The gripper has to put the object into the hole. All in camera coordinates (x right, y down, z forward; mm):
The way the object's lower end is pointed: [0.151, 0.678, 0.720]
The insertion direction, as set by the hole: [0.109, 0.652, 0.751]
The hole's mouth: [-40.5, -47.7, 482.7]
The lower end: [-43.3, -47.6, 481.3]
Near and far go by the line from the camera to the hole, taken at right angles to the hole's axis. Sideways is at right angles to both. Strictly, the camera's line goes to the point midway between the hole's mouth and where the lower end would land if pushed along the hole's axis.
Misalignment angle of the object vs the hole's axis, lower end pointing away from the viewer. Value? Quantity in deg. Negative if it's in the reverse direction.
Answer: -2.8
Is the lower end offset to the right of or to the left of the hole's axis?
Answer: Left
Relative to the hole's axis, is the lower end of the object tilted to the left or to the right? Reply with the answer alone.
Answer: Right
